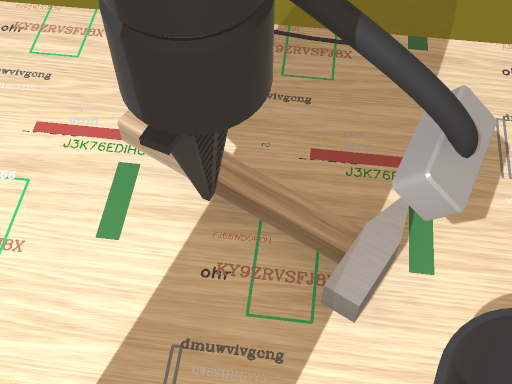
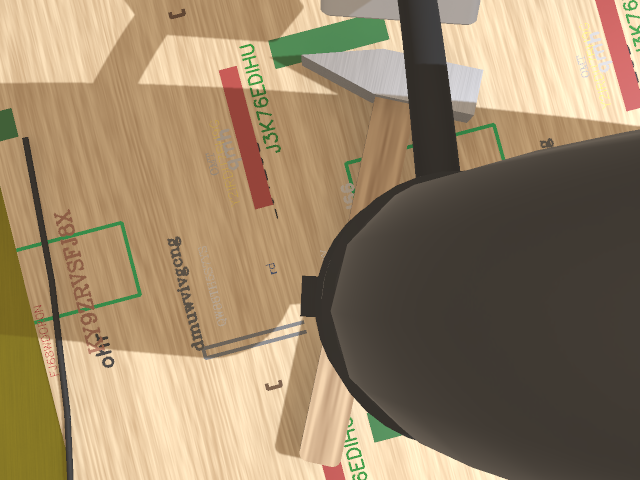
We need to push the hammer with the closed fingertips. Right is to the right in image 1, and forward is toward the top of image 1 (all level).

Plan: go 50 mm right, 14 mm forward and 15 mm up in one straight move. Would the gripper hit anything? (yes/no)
yes
